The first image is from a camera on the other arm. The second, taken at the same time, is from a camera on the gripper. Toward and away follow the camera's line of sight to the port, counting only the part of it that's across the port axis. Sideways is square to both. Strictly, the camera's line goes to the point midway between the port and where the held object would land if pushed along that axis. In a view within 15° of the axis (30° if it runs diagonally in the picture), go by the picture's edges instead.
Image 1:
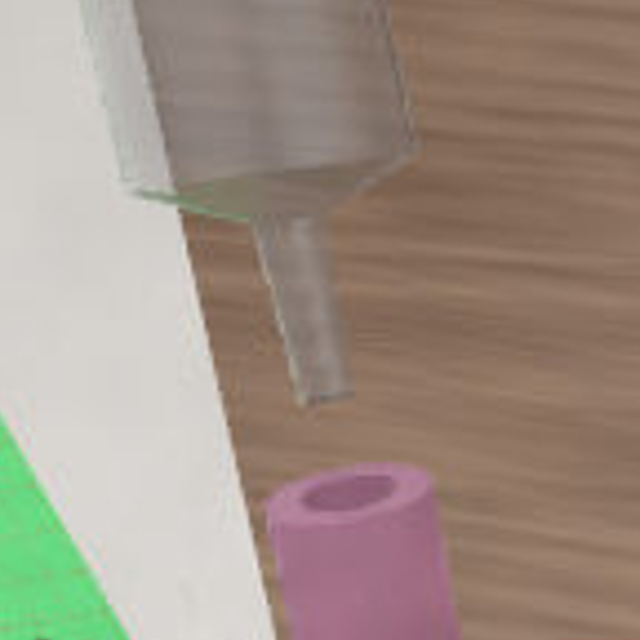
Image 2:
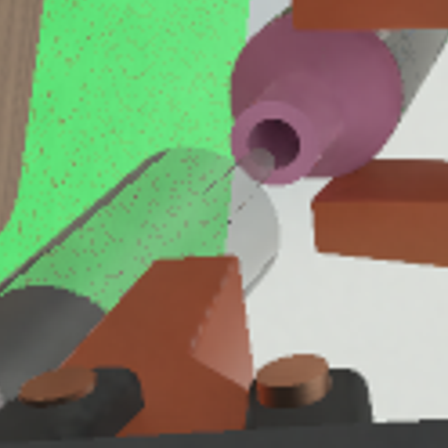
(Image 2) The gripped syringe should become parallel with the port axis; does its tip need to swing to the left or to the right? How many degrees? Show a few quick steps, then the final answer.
Tip at (261, 161)
30 mm back along its center line: (127, 297)
If it were straight, that would be at (174, 263)
The difference has a component of 52.6 px to the left
At about 10.75 px/mm, that's 52.6 / 10.75 = 4.9 mm
Its tail end leans asin(4.9 / 30) = 9° that way, so its tip points to the right
So: Left, 9°
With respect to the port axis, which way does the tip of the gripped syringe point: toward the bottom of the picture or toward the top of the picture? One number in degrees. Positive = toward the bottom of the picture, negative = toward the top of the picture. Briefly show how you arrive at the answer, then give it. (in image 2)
Tip at (261, 161)
30 mm back along its center line: (127, 297)
If it were straight, that would be at (174, 263)
The difference has a component of 36.9 px toward the bottom of the picture
At about 10.08 px/mm, that's 36.9 / 10.08 = 3.7 mm
Its tail end leans asin(3.7 / 30) = 7° that way, so its tip points toward the top of the picture
So: -7
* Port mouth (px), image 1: (350, 492)
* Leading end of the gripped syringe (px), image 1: (329, 398)
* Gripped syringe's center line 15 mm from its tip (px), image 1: (277, 173)
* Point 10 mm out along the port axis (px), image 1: (322, 353)
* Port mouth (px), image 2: (274, 143)
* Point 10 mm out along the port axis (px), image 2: (250, 170)
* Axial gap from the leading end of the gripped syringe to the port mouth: 7.0 mm
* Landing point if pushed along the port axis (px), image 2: (277, 143)
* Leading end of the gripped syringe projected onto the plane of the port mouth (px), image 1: (348, 494)
